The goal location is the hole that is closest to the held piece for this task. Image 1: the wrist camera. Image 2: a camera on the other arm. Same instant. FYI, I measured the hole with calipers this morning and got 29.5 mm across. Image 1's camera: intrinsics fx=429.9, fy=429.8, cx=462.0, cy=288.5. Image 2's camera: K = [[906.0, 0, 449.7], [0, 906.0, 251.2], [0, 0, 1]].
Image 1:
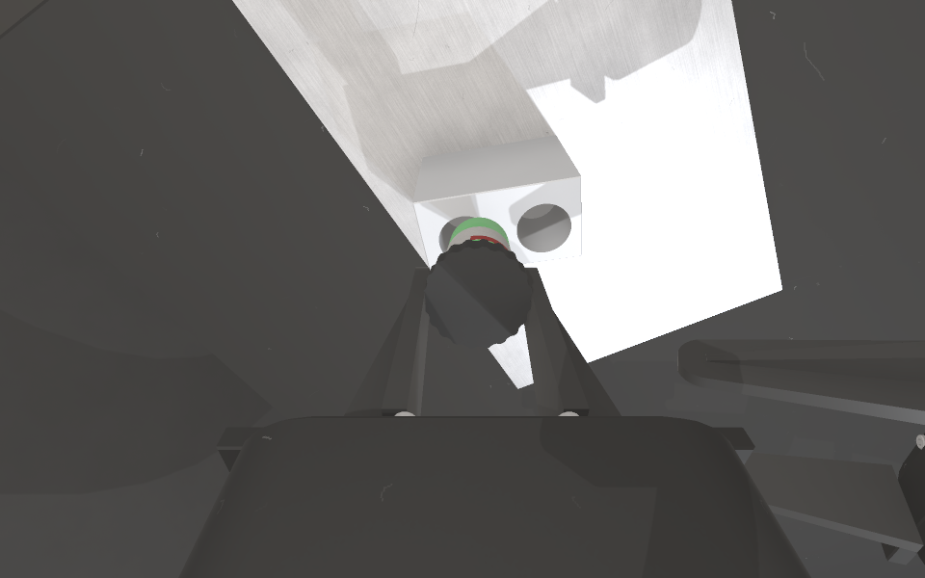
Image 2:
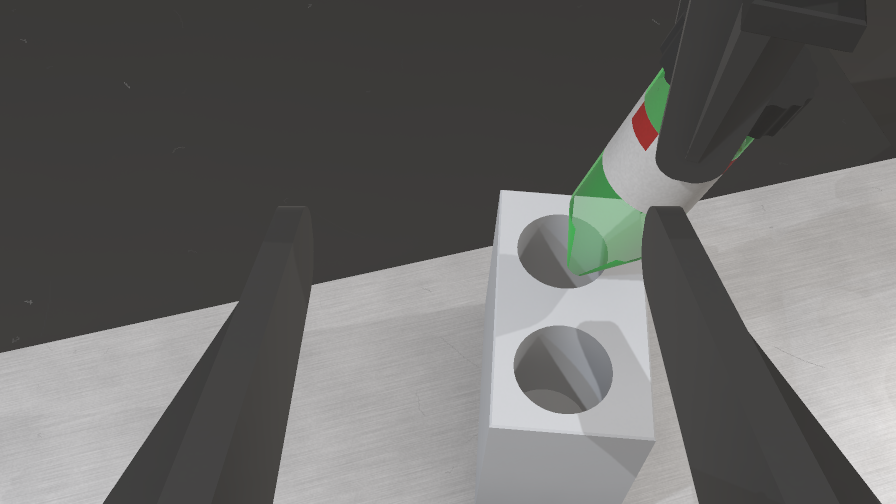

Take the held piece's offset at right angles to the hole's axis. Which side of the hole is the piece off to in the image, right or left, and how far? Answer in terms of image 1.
Right, 8 mm
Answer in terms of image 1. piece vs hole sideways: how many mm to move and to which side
8 mm, left
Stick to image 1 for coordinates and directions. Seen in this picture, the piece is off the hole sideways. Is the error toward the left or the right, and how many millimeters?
Toward the right, 8 mm
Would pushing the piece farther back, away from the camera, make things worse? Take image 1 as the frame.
No
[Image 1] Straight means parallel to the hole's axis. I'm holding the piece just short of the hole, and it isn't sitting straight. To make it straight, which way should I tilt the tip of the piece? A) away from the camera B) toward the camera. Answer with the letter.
B
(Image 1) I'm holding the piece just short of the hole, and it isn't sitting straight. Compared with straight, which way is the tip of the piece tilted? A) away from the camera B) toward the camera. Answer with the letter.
A
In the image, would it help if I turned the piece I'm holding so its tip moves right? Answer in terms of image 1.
No
